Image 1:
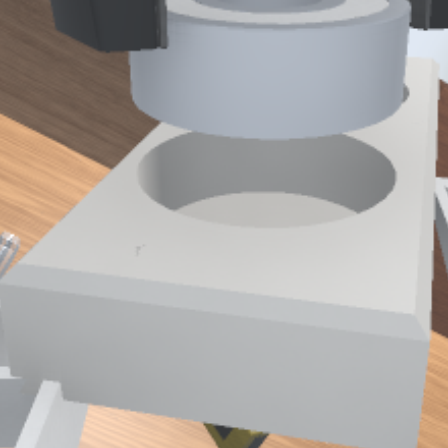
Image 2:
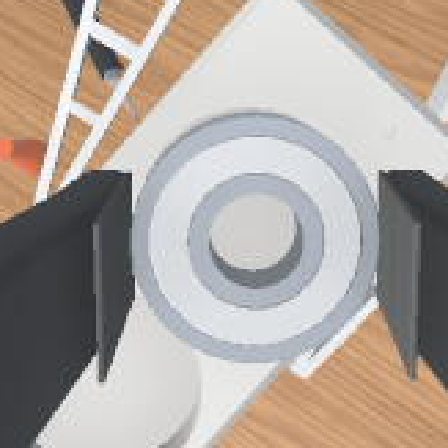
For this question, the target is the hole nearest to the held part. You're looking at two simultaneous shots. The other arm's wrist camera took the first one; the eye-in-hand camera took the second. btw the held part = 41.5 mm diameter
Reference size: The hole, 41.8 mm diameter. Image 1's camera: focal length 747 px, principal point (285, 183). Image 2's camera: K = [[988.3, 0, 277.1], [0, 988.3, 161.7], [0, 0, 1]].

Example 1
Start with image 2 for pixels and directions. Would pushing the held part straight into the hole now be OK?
Yes. It's lined up and straight, so guide it straight in.
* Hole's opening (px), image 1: (267, 167)
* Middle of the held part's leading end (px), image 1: (267, 90)
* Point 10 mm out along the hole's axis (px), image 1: (267, 108)
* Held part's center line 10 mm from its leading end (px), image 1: (268, 26)
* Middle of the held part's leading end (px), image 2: (252, 227)
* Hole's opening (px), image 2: (248, 215)
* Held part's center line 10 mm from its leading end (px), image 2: (255, 236)
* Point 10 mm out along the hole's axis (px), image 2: (251, 224)
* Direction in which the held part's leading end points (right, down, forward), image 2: [-0.07, -0.10, 0.99]
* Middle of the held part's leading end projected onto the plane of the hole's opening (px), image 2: (249, 215)
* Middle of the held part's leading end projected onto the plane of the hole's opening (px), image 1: (266, 167)
